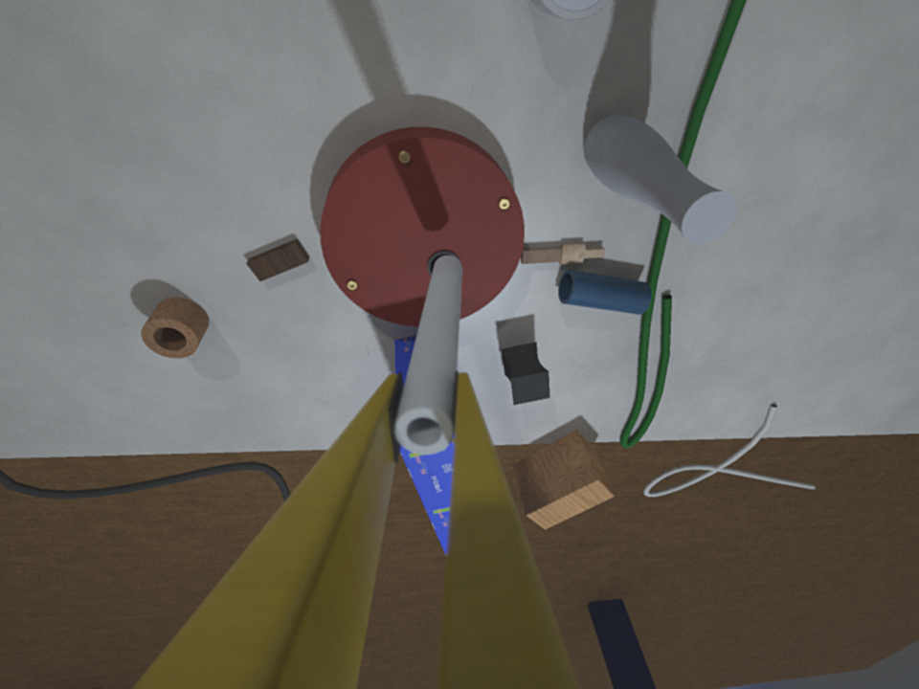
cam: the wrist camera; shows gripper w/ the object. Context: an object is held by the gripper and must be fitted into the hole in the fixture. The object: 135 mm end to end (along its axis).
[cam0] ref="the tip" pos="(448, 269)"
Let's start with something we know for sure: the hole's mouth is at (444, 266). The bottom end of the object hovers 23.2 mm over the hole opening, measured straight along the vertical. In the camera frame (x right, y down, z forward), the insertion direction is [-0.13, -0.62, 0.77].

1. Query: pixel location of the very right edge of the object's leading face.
(462, 266)

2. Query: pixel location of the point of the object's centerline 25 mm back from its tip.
(445, 285)

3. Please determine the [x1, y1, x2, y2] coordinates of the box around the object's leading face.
[433, 255, 462, 282]

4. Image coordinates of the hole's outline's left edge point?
(430, 269)

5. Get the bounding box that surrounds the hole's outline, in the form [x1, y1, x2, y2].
[430, 253, 458, 279]

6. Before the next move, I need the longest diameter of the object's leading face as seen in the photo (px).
29

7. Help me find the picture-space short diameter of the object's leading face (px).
27

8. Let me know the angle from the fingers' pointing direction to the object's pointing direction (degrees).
0

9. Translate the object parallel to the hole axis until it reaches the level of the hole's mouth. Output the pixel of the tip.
(443, 248)

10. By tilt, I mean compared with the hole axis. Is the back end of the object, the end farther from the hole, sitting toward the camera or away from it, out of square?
Toward the camera

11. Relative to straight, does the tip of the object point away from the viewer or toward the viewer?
away

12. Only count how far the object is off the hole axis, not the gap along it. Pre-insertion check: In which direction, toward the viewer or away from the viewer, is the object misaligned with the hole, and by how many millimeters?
Toward the viewer, 11 mm

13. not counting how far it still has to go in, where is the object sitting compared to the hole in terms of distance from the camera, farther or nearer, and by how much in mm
nearer, 11 mm

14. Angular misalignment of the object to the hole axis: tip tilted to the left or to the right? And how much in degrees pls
6° right
